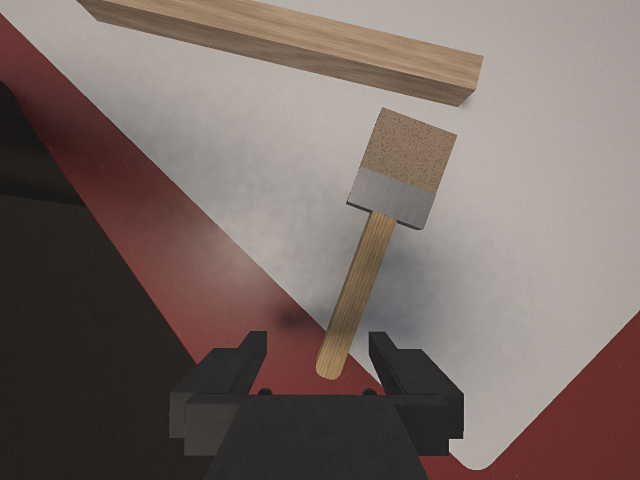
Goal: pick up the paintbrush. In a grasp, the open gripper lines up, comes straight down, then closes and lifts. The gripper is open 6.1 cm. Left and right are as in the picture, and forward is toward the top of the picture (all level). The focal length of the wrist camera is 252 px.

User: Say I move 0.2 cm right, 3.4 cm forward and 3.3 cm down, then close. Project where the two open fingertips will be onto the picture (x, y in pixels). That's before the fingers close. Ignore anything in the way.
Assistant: [279, 277] and [362, 277]

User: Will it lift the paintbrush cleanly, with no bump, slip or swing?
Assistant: No.

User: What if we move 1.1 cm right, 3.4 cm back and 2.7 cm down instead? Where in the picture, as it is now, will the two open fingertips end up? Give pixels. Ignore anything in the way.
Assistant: [290, 375] and [376, 375]
